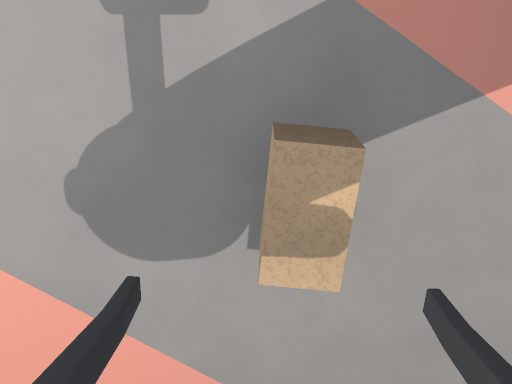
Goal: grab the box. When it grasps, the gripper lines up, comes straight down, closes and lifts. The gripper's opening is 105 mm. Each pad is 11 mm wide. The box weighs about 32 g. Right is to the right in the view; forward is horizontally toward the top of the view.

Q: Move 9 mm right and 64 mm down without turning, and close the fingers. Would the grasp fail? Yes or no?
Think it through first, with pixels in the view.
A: Open fingertips: (192, 218) and (400, 227)
Their height above the table: 32 mm
Way in: clear.
The fingers overlap it by 9 mm from their tips.
Width at the pads: 41 mm
Once gripped, the pads press on it head-on.
Weight: about 32 g
Center of mass: (305, 205), 6 mm horizontally from the middle of where it's gripped
The pads can hold that.
Answer: No

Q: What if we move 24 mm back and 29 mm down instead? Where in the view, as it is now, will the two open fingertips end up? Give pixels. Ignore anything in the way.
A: (162, 298) and (396, 308)

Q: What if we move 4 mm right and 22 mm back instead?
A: (154, 337) and (426, 349)

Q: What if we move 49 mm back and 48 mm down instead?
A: (174, 319) and (380, 328)

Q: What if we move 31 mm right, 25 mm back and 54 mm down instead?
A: (235, 272) and (445, 281)

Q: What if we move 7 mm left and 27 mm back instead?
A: (129, 347) and (398, 359)

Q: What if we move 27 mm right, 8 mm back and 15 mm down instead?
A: (218, 286) and (476, 296)

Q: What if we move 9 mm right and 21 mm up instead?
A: (150, 324) and (473, 337)

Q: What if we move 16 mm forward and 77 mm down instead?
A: (176, 179) and (378, 187)
